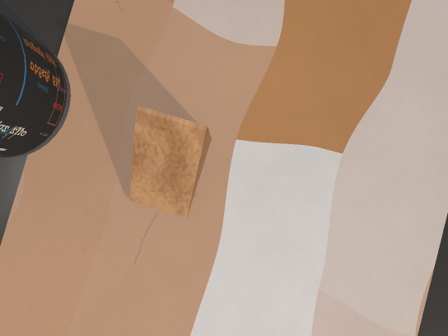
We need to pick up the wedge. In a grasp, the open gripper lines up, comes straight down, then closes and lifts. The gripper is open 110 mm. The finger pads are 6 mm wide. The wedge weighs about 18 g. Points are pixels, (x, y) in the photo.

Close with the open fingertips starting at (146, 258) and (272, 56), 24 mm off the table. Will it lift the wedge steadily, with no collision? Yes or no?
No
